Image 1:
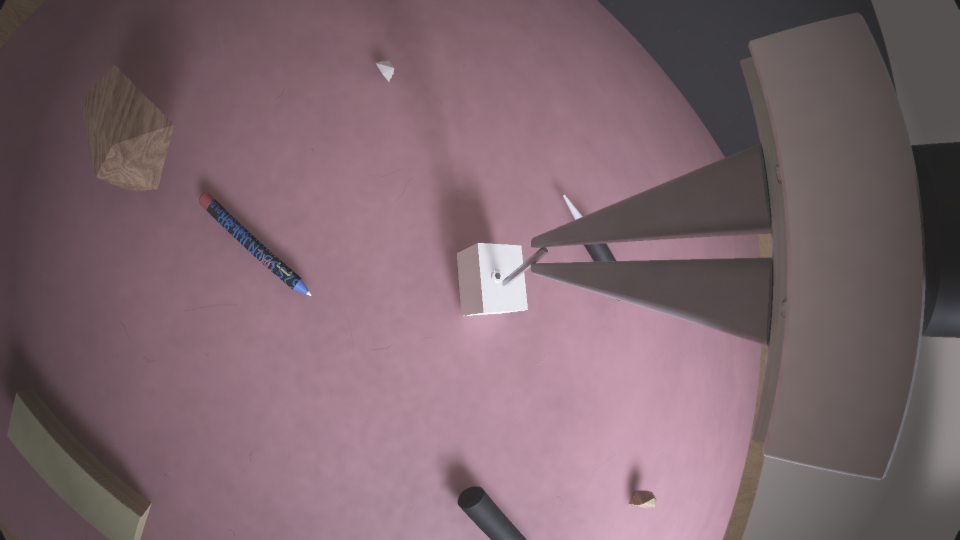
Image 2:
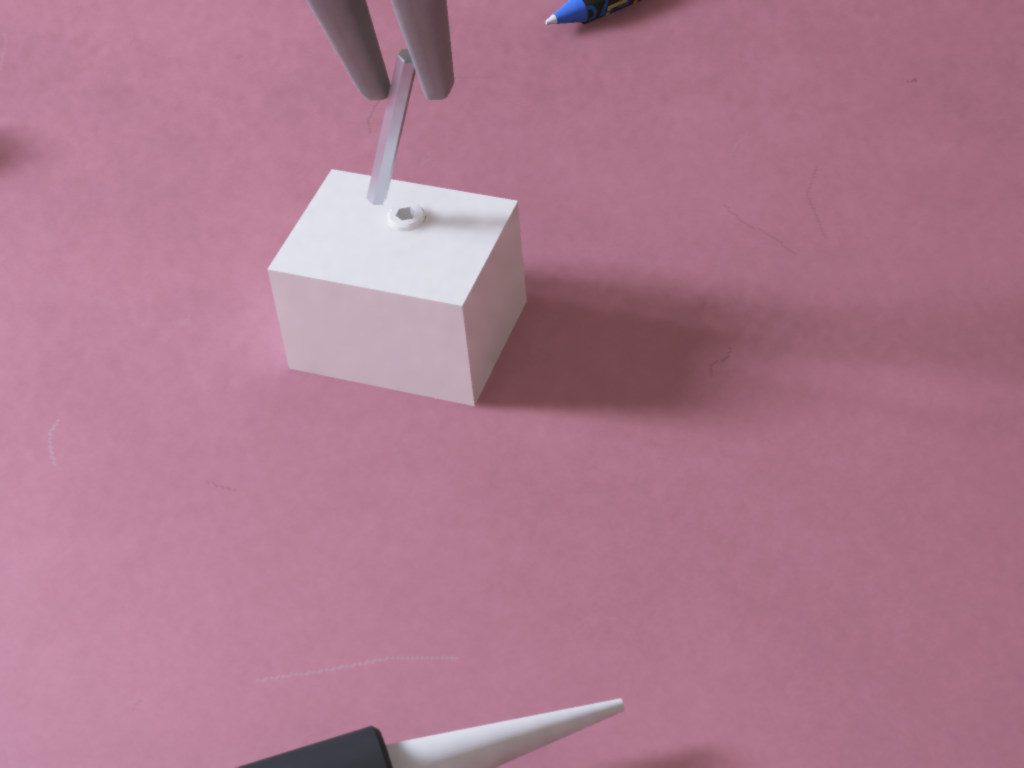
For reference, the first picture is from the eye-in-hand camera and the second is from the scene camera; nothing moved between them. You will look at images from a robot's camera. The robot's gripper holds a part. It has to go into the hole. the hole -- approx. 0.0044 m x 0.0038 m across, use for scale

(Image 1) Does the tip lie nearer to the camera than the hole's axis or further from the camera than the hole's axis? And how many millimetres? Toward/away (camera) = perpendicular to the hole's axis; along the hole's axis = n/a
further, 0.1 mm
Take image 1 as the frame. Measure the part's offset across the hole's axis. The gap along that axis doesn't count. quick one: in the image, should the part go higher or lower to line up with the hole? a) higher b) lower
a
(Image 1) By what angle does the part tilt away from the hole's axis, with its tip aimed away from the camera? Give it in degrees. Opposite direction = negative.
-5
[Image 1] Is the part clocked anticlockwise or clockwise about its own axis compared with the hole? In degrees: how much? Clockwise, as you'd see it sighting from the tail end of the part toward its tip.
0°
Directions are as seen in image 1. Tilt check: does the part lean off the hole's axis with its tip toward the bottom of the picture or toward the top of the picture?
down
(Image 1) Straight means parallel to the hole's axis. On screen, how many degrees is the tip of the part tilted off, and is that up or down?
17°, down
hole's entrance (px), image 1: (497, 275)
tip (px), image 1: (504, 283)
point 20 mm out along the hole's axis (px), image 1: (518, 269)
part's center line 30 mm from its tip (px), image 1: (535, 258)
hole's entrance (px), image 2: (406, 213)
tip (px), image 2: (376, 199)
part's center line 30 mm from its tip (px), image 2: (400, 88)
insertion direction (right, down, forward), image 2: [0.07, 0.71, 0.71]
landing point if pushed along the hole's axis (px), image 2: (378, 213)
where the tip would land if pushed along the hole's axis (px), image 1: (500, 284)
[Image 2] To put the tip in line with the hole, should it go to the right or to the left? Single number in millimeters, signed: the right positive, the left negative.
5.3
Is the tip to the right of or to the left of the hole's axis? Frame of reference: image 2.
left
